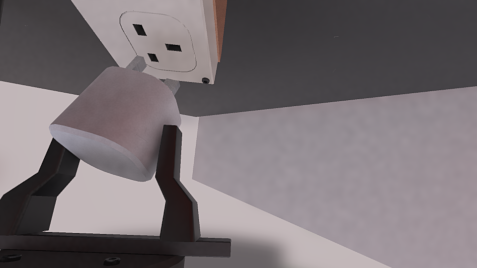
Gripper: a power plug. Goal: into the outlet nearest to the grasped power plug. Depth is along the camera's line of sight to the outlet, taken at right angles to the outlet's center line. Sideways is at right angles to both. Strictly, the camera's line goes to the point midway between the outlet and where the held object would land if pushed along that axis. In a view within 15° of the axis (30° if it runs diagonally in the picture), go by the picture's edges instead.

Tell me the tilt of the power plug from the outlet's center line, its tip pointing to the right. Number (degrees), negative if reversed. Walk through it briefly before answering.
Tip at [162, 78]
50 mm back along its center line: [114, 145]
If it were straight, that would be at [139, 155]
The difference has a component of 26.4 px to the left
At about 2.23 px/mm, that's 26.4 / 2.23 = 11.8 mm
Its back end leans asin(11.8 / 50) = 14° that way, so its tip points to the right
Answer: +14

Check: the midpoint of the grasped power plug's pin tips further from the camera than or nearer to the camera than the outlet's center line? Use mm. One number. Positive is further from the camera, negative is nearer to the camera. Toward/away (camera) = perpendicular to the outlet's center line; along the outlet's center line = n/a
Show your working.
Tip at [162, 78], outlet at [161, 46]
Gap along the axis ≈ 21.1 mm
Pushed straight in, it lands at [170, 53]
Its miss has a component of 2.6 px further from the camera
Scale that way ≈ 1.03 px/mm
Offset = 2.6 / 1.03 = 2.5 mm
Answer: +2.5

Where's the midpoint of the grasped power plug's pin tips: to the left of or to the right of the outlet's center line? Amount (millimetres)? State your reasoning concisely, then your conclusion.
Tip at [162, 78], outlet at [161, 46]
Gap along the axis ≈ 21.1 mm
Pushed straight in, it lands at [170, 53]
Its miss has a component of 10.1 px to the right
Scale that way ≈ 1.72 px/mm
Offset = 10.1 / 1.72 = 5.9 mm
Answer: Right, 5.9 mm

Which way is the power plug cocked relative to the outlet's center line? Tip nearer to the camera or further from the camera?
Further

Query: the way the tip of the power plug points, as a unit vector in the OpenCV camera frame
[0.25, -0.80, 0.55]

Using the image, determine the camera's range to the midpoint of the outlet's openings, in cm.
15.1 cm

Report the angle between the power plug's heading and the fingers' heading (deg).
20°

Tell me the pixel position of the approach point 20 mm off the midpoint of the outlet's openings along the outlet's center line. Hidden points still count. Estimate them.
[153, 71]
